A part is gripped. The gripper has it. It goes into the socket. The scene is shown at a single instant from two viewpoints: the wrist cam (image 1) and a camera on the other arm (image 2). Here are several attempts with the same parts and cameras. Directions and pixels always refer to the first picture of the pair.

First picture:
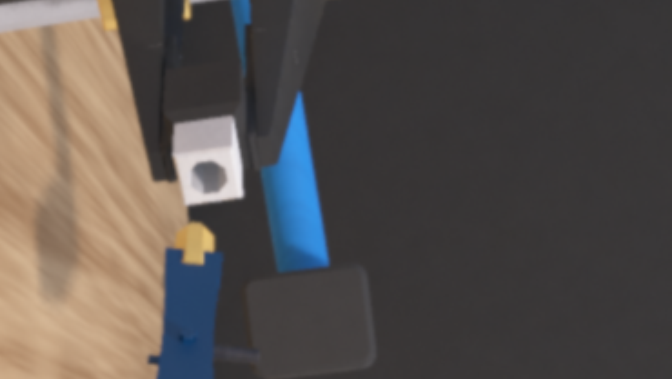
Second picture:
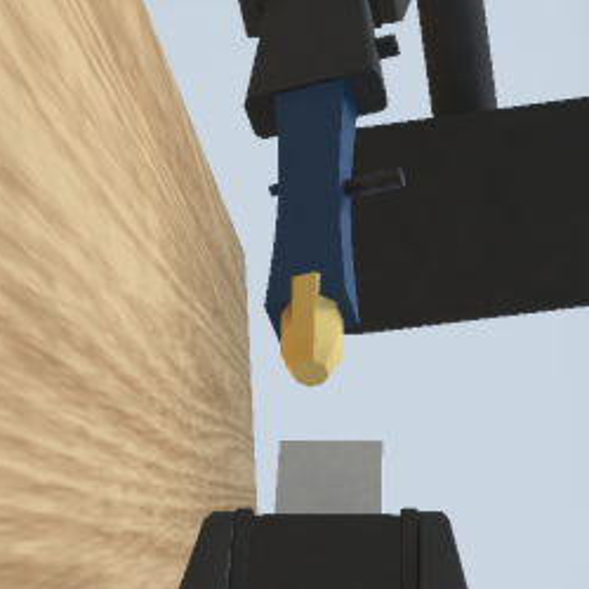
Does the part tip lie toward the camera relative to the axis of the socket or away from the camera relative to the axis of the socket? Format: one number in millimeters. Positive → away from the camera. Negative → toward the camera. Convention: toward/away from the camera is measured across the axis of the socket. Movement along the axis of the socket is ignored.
2.5

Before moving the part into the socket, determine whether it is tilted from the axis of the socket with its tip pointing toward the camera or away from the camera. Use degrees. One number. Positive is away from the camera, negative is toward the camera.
0

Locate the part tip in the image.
[195, 231]

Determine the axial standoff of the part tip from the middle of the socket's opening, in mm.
9.8

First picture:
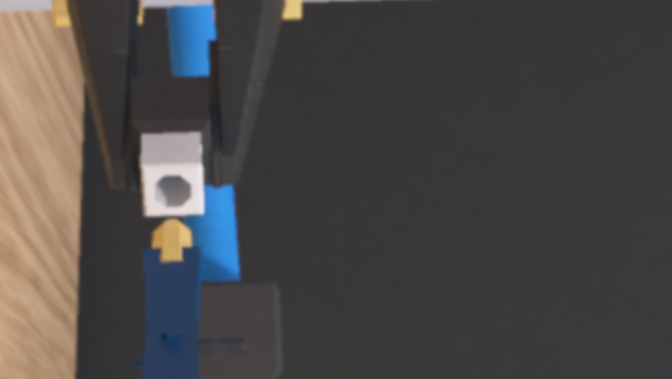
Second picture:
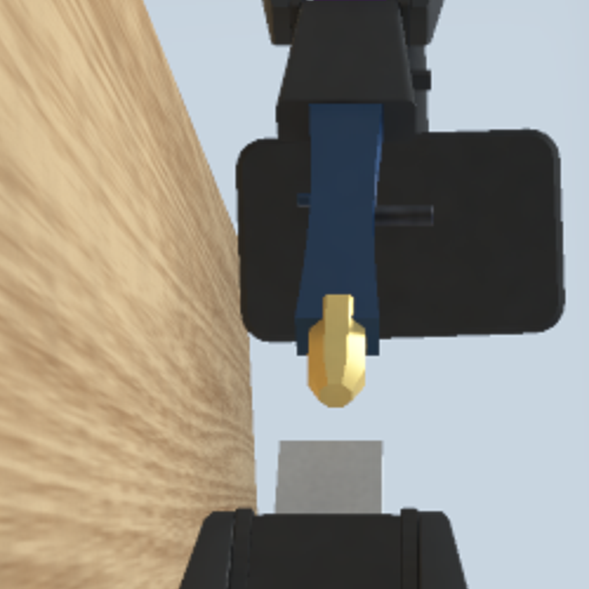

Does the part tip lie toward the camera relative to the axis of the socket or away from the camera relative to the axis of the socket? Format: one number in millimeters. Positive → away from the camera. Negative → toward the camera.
0.0

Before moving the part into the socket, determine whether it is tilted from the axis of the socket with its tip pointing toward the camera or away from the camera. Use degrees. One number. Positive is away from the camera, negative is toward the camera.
0

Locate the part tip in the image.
[172, 228]

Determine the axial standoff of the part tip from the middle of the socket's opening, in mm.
9.3
